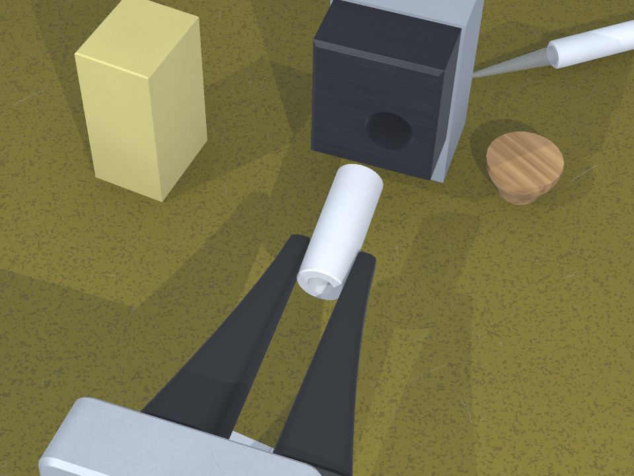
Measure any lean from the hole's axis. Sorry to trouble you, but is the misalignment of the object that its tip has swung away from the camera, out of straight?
No

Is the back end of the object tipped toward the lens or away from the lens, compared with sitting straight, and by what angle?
Away from the lens, 5°

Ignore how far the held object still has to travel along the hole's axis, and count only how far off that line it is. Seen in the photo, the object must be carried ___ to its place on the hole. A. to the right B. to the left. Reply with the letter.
A

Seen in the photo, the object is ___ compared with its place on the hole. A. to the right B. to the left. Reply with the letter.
B

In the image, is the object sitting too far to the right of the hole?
No

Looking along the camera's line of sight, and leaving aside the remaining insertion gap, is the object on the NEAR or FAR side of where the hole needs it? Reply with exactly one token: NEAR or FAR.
FAR

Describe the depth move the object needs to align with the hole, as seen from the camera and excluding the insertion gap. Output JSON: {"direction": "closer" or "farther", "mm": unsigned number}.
{"direction": "closer", "mm": 2.1}

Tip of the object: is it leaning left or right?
Left.

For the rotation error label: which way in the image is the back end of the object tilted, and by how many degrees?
Right, 2°
